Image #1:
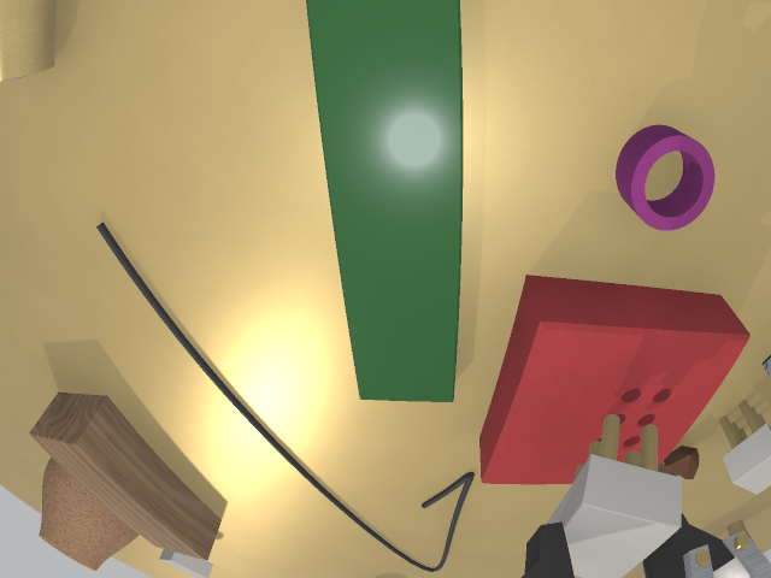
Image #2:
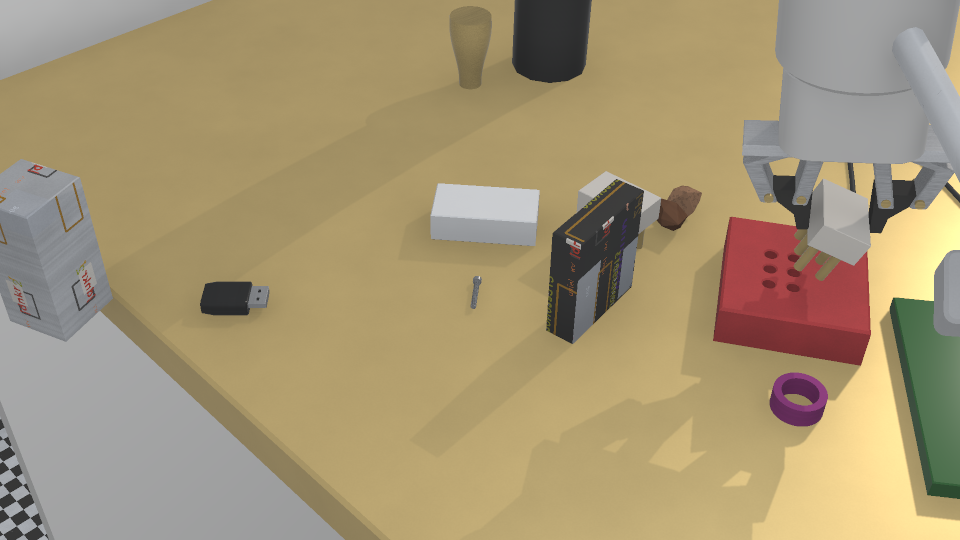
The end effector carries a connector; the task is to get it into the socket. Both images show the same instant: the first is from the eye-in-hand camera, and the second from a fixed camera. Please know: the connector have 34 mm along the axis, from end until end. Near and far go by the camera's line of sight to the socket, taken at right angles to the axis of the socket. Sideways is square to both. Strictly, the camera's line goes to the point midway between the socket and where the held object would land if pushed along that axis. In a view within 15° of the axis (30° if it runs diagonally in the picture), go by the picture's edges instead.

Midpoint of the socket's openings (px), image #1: (632, 421)
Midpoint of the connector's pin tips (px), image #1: (615, 451)
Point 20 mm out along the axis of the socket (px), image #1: (649, 473)
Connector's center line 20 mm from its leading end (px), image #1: (607, 507)
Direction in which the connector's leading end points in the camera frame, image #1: [0.45, -0.48, 0.75]
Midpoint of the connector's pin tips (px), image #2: (808, 256)
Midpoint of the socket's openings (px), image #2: (782, 270)
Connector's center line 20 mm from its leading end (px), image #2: (830, 230)
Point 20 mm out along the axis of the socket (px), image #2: (789, 239)
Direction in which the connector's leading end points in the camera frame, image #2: [-0.35, 0.64, 0.68]
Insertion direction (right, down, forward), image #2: [-0.01, 0.76, 0.65]
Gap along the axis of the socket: 12.3 mm
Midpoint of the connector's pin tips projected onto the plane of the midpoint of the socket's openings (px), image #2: (803, 275)
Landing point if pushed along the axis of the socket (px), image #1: (605, 419)
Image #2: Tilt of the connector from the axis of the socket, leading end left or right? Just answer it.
Left
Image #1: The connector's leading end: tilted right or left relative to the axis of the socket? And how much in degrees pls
Right, 15.9°
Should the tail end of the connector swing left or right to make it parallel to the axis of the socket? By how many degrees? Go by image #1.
Right, 15.9°
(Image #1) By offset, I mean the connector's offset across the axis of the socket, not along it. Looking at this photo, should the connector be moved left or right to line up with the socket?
It should be moved right.
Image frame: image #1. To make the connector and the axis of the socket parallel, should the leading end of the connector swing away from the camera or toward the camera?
Toward
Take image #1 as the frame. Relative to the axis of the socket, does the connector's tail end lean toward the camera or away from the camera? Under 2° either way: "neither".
Toward
